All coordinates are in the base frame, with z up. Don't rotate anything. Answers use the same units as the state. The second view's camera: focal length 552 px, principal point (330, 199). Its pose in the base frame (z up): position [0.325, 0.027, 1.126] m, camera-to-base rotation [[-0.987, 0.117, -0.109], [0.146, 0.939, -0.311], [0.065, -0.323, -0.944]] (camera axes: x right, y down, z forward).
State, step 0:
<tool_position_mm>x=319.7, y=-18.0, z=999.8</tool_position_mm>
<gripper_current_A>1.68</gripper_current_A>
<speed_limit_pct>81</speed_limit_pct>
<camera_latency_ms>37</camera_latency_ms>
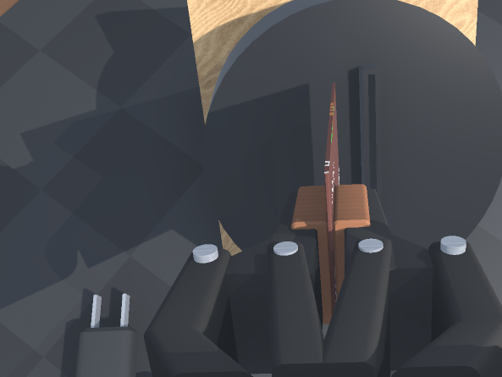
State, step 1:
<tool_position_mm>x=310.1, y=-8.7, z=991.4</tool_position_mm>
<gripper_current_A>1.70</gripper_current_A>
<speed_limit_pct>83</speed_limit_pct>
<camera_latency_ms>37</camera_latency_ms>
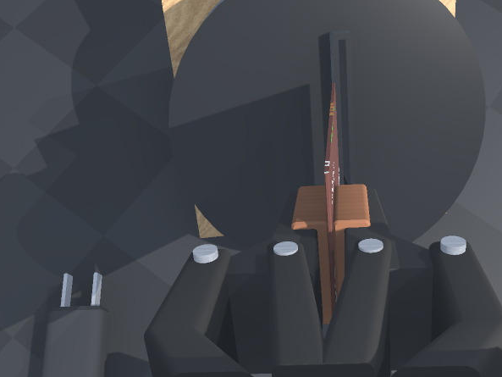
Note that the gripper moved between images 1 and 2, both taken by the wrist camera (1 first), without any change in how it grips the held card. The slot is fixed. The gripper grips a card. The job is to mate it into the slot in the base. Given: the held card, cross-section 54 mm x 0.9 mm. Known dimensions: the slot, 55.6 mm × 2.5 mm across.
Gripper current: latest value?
1.70 A
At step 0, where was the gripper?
x=319.7, y=-18.0, z=999.8
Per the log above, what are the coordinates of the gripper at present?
x=310.1, y=-8.7, z=991.4
